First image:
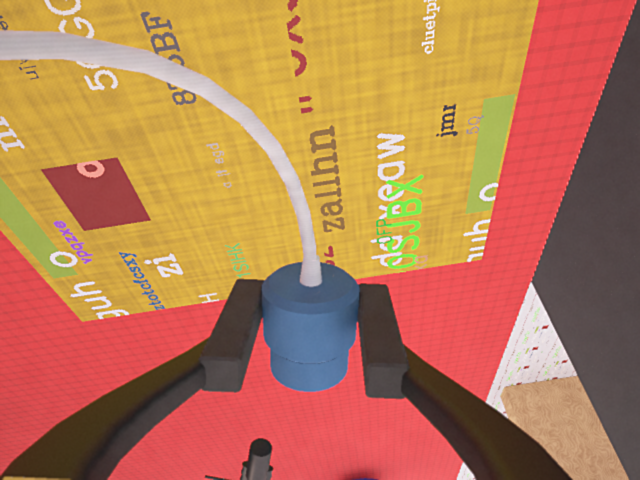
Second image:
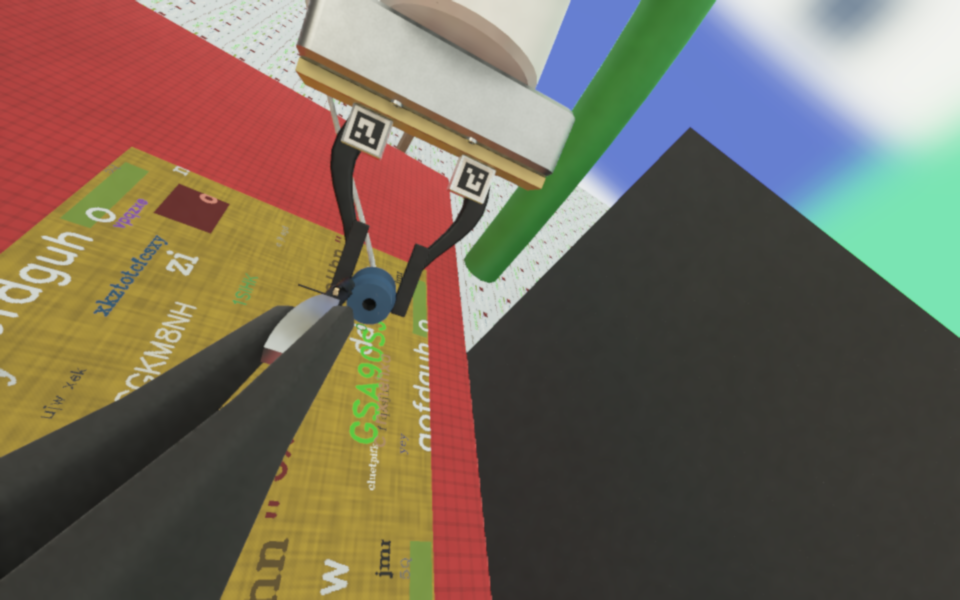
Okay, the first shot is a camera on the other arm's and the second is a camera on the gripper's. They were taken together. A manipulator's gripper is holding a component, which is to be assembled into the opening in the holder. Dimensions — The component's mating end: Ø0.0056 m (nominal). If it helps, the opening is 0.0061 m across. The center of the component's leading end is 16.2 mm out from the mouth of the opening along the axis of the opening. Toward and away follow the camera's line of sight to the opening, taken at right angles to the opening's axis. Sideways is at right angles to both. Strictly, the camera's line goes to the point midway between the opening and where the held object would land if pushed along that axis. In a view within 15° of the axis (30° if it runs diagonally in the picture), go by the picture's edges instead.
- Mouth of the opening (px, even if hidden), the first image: (309, 364)
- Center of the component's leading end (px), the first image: (261, 447)
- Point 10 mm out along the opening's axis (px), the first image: (308, 395)
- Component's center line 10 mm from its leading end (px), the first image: (256, 473)
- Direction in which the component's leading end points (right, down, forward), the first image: [0.17, -0.86, -0.48]
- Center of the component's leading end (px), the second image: (347, 284)
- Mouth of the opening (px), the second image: (369, 304)
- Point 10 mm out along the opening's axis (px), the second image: (367, 312)
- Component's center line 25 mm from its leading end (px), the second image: (324, 307)
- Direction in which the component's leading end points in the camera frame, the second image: [-0.02, -0.34, 0.94]
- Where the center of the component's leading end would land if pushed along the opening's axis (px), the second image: (353, 272)
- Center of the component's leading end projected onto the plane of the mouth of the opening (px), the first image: (259, 395)
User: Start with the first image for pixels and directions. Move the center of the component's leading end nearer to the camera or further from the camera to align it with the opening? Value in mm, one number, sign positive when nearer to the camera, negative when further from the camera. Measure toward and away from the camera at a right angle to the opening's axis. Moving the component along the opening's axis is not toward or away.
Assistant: -10.3
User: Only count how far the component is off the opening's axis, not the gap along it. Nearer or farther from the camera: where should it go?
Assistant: farther
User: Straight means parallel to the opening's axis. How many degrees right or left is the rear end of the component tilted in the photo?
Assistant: 8° left.
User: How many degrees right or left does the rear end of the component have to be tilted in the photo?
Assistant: 8° right.
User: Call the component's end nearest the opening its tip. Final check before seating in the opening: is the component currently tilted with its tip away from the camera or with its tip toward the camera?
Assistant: It is tilted with its tip 4° toward the camera.
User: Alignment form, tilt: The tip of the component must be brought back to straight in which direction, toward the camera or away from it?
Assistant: The tip must be brought back 4° away from the camera.
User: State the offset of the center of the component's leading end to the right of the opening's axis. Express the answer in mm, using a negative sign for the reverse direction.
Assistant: -11.9
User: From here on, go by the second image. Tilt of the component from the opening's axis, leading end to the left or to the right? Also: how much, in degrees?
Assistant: 9° right
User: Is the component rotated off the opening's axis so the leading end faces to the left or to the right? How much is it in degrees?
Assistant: 9° right
